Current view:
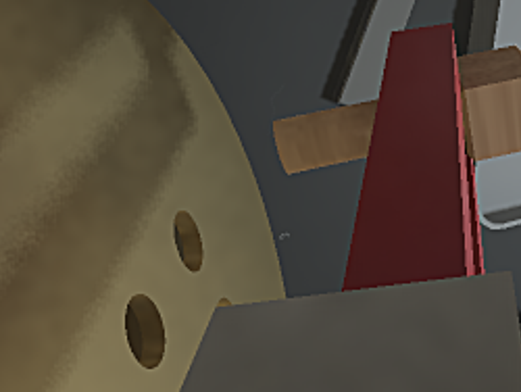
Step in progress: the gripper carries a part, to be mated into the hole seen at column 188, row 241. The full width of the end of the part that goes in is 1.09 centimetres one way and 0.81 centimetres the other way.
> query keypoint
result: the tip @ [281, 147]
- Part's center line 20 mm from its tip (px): [385, 125]
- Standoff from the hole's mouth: 18.7 mm
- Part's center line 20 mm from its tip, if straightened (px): [386, 129]
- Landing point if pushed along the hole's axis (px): [183, 164]

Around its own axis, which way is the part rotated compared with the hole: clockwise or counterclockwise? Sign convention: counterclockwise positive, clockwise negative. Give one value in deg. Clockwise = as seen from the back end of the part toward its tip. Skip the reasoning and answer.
1

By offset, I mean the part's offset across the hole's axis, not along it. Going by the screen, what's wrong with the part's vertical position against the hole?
It's high

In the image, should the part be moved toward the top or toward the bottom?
Bottom

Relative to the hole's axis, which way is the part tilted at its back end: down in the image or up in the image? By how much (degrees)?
3° up

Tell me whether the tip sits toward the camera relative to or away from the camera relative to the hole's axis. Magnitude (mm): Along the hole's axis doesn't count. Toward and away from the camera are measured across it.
3.0 mm away

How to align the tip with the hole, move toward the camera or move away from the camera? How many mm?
3.0 mm toward

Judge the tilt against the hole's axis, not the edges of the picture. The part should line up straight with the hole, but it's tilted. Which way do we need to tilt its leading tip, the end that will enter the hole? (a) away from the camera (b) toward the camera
a

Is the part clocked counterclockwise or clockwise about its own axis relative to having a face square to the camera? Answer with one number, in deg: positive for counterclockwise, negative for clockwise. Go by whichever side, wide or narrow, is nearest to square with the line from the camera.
28
